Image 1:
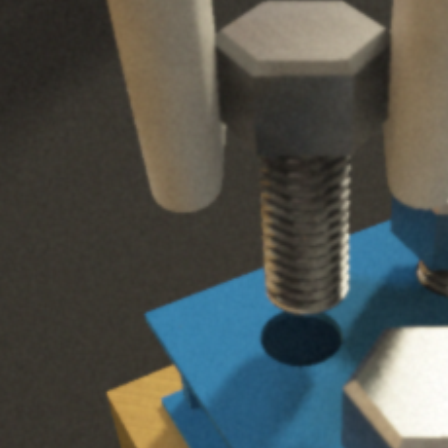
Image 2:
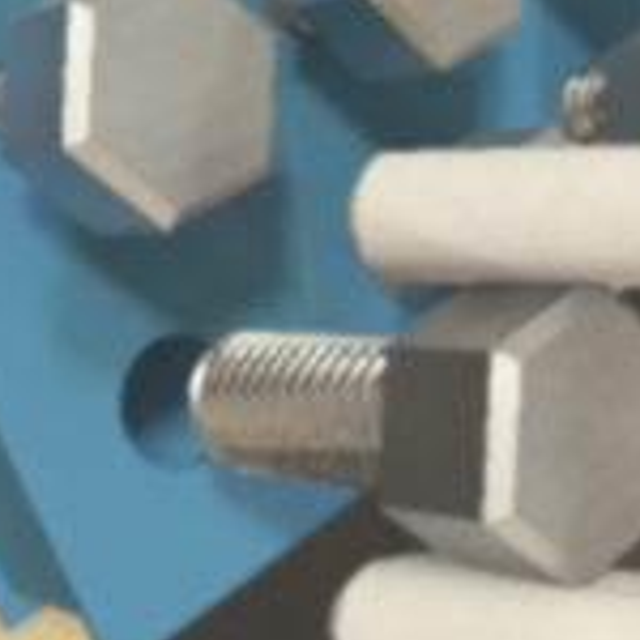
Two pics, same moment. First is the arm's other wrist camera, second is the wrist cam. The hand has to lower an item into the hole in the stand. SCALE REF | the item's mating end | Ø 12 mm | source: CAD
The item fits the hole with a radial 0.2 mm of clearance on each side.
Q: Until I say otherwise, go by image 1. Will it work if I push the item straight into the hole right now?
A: No. Shift the item 1 mm to the left. Then guide it straight in.
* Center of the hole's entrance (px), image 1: [301, 336]
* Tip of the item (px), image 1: [306, 288]
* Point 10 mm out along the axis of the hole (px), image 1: [300, 286]
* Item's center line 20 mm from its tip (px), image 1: [304, 171]
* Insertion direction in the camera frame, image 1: [0.00, 0.73, 0.69]
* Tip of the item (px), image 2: [244, 399]
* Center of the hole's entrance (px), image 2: [178, 402]
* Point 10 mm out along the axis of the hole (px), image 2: [243, 409]
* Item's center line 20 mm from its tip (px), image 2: [401, 416]
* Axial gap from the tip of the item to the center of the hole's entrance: 10 mm
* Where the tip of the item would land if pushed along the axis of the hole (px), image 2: [180, 392]
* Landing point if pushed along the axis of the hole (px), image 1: [307, 337]
